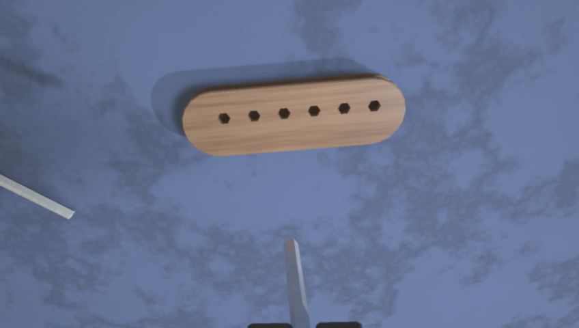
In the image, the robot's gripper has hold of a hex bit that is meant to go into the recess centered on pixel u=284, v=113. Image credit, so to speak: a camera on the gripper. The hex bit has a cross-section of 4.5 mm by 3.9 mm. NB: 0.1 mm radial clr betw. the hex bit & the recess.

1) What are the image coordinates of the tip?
[290, 243]

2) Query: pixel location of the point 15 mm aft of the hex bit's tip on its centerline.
[295, 280]

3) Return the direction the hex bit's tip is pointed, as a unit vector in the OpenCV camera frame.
[-0.08, -0.46, 0.89]

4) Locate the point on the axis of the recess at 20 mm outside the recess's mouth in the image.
[285, 136]

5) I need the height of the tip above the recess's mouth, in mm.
39.7 mm

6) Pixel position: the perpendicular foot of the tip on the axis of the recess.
[287, 167]

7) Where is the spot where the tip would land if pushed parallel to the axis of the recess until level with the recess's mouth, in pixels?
[286, 176]

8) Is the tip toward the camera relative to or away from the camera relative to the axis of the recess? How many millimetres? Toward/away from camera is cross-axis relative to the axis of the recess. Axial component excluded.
away, 27.0 mm

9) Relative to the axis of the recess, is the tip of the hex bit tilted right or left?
left

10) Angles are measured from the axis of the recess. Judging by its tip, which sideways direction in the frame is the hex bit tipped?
Left

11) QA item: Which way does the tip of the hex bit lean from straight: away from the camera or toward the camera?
The tip leans 2° away from the camera.

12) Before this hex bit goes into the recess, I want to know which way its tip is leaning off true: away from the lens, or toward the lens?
Away from the lens
